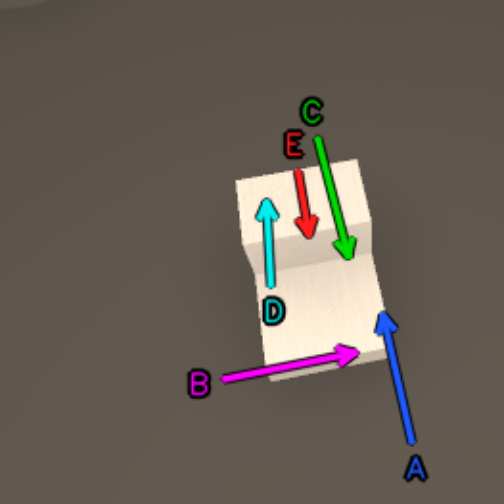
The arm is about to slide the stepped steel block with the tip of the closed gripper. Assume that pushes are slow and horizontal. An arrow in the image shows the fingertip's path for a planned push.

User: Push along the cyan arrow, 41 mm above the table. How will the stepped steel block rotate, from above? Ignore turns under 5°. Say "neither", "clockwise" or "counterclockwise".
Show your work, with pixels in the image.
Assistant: The push goes from (270, 285) to (266, 202).
In the image, it goes mostly up.
The center of mass is at (311, 253). Projected to the push's height, it's at (307, 230).
The push's line passes left of the center of mass.
Pushing up, left of the center of mass, turns it clockwise.
Answer: clockwise
